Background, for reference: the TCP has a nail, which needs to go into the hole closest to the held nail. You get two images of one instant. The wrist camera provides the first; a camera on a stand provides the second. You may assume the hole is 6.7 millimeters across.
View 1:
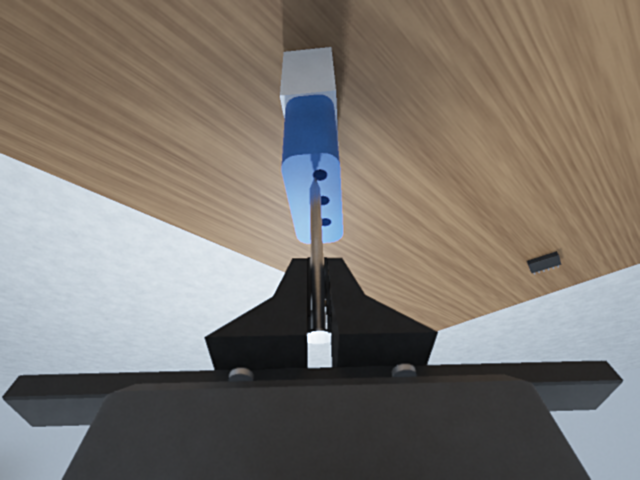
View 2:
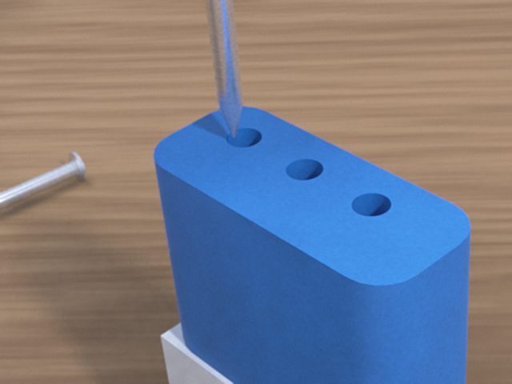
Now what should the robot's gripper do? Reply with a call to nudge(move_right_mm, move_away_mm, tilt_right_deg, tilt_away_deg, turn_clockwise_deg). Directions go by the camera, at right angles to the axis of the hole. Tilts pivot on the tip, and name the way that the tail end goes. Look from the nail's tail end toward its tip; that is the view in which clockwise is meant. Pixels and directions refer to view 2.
nudge(1.8, 1.6, 0, 0, 0)
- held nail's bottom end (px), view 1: (314, 178)
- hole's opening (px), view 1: (320, 175)
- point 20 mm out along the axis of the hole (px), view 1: (321, 208)
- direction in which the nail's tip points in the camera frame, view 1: [-0.03, -0.81, 0.58]
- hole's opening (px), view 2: (244, 137)
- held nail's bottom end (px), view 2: (234, 136)
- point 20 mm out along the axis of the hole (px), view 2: (233, 41)
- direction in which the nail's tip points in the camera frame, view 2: [0.08, 0.81, 0.58]
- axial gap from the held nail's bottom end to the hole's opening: 1.5 mm
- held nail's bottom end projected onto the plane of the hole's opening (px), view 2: (234, 143)
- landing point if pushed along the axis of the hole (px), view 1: (314, 175)
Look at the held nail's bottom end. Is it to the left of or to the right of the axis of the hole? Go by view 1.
left
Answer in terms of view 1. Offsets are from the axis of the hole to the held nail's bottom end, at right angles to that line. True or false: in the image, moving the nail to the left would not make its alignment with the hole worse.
False
